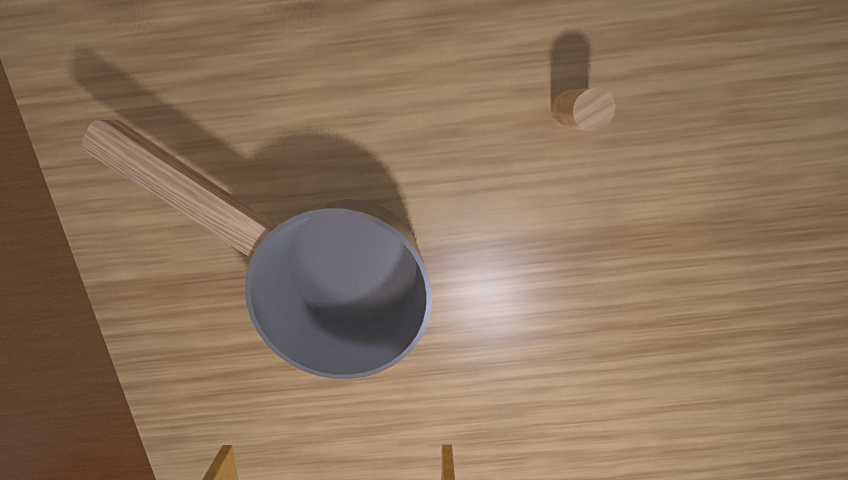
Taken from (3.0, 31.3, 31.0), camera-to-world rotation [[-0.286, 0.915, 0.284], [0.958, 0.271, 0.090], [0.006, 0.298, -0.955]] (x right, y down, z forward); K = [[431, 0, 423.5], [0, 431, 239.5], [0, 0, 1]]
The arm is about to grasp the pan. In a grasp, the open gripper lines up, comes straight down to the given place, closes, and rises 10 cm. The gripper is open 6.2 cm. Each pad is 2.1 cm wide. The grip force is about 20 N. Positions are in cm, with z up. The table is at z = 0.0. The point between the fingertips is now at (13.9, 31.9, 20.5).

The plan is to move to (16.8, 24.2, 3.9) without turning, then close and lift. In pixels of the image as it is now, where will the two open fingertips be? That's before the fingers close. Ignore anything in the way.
(218, 279) and (309, 280)

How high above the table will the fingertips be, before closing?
3.9 cm

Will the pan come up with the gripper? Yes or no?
Yes
